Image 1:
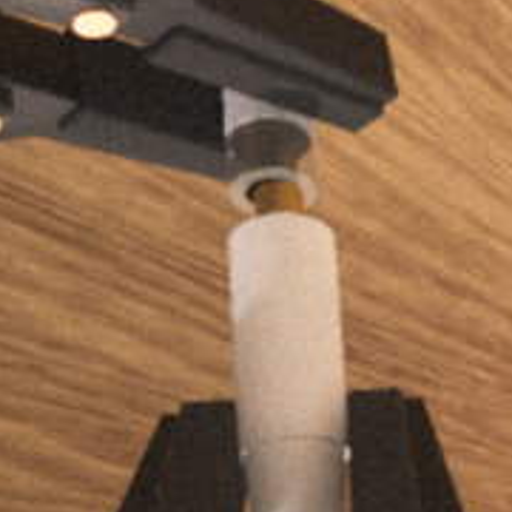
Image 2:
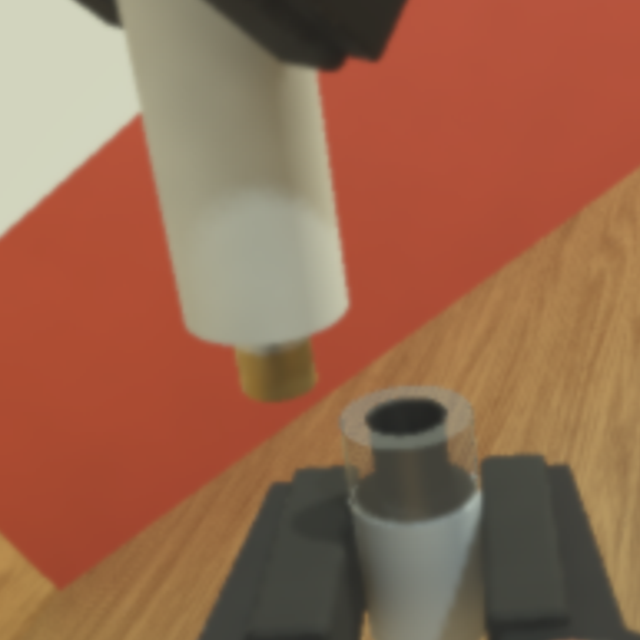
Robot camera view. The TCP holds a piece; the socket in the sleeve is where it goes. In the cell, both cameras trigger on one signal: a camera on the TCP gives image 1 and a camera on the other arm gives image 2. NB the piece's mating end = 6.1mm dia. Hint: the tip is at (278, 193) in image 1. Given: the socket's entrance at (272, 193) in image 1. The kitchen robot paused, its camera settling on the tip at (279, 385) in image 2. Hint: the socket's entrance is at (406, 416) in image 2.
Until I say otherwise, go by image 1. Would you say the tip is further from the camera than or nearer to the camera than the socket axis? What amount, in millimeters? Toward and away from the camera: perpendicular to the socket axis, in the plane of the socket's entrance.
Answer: Nearer, 12 mm
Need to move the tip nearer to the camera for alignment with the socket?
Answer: No
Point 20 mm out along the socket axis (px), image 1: (280, 326)
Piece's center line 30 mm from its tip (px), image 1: (292, 417)
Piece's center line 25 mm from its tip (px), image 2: (226, 80)
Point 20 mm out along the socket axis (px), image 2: (380, 203)
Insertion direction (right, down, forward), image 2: [0.04, 0.82, 0.57]
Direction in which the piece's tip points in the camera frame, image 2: [0.04, 0.83, 0.56]
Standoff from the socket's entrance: 8 mm
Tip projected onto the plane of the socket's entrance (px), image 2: (293, 466)
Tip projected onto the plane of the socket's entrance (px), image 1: (275, 139)
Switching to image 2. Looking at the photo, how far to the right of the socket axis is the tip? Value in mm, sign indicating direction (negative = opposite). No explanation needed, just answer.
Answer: -10
